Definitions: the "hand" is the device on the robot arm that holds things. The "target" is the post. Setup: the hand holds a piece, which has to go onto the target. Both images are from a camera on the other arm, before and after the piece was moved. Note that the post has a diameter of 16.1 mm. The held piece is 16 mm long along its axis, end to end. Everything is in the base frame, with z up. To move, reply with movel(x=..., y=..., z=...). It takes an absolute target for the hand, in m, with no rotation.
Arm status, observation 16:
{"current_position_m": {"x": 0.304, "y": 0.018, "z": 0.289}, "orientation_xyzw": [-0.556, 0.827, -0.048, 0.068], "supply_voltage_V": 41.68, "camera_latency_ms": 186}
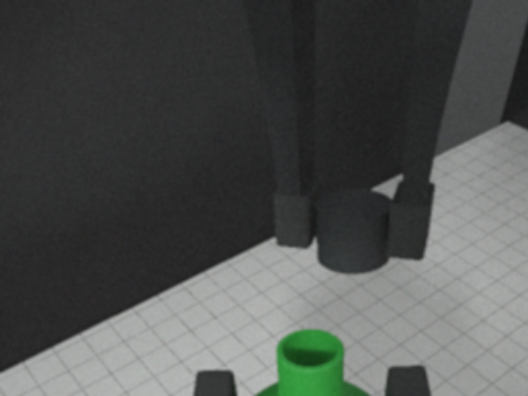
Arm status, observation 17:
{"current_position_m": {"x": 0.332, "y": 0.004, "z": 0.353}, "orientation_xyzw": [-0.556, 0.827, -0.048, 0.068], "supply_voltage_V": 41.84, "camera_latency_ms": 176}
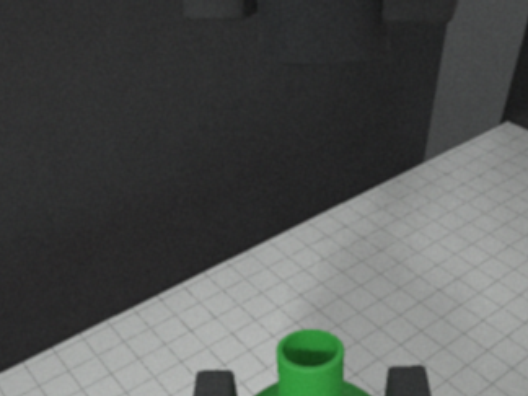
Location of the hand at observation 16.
{"x": 0.304, "y": 0.018, "z": 0.289}
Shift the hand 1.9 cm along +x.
movel(x=0.351, y=0.004, z=0.353)
